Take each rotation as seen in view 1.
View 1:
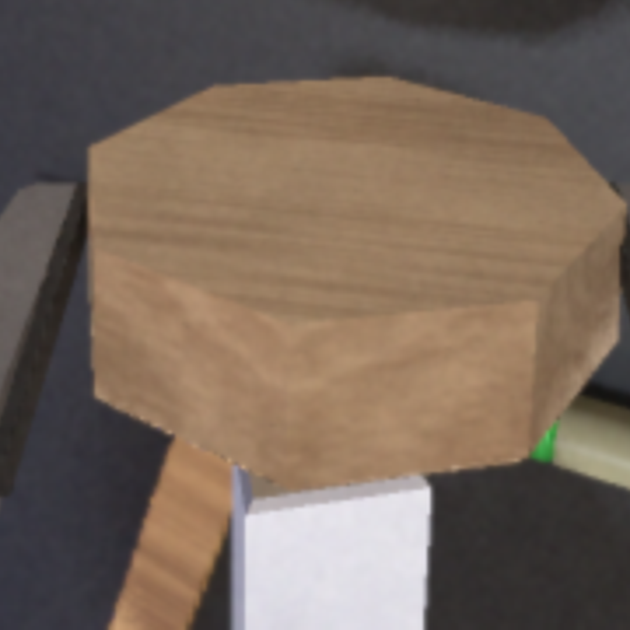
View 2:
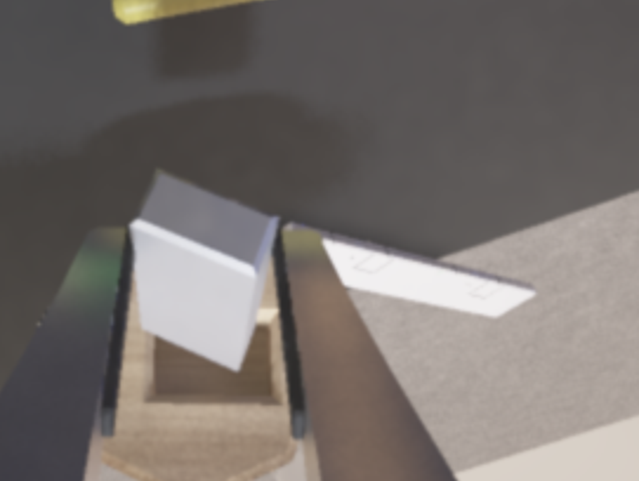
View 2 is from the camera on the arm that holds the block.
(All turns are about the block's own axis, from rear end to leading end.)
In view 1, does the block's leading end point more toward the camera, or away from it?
Toward
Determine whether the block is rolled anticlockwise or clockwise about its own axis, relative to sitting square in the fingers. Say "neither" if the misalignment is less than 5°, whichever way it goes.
Anticlockwise
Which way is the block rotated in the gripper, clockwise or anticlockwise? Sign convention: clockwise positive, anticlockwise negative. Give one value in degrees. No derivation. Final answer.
-22
